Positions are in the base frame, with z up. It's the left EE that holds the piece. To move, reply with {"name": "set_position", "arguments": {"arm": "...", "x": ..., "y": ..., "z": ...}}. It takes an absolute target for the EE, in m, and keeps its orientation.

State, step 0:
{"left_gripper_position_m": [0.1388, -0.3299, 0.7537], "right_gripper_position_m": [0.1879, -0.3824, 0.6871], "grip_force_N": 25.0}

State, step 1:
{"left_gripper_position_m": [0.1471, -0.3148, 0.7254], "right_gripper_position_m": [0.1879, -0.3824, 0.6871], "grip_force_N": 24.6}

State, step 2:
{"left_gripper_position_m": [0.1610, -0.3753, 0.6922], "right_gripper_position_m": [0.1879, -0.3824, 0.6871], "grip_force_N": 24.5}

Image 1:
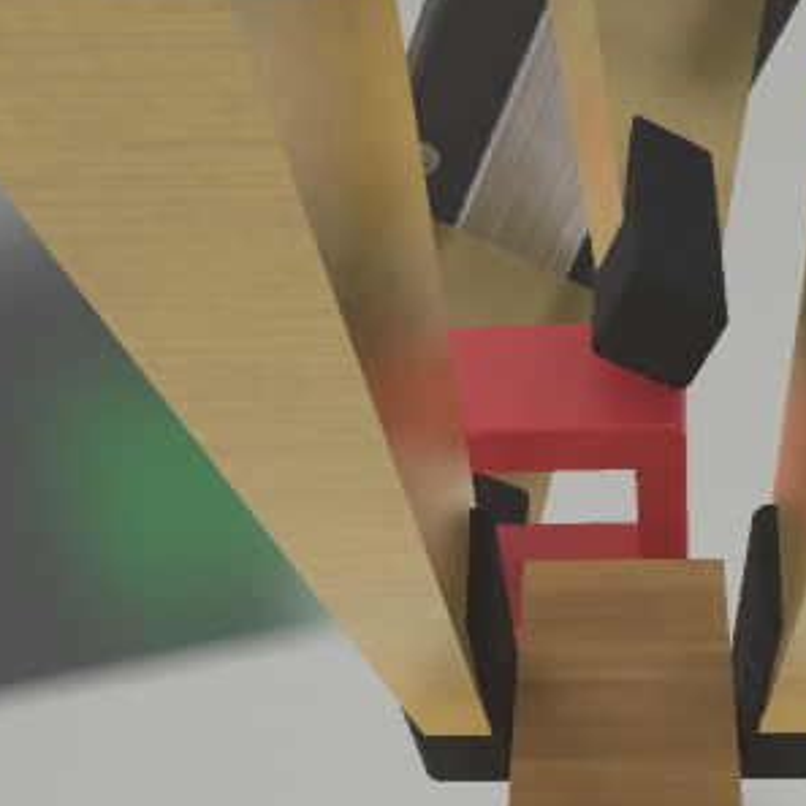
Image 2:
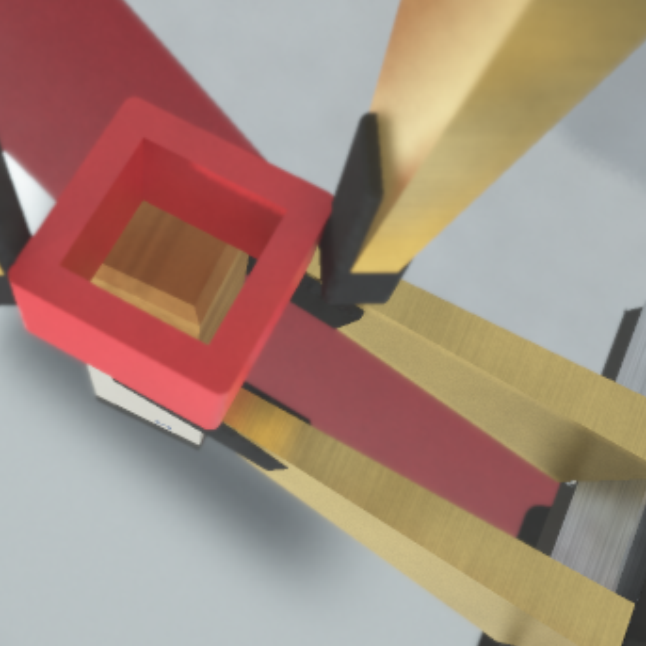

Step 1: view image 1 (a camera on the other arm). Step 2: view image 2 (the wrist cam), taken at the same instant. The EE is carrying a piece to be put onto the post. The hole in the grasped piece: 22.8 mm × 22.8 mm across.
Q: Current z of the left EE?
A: 0.6922 m

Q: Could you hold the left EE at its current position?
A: {"name": "set_position", "arguments": {"arm": "left", "x": 0.1610, "y": -0.3753, "z": 0.6922}}

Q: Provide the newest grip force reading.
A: 24.5 N
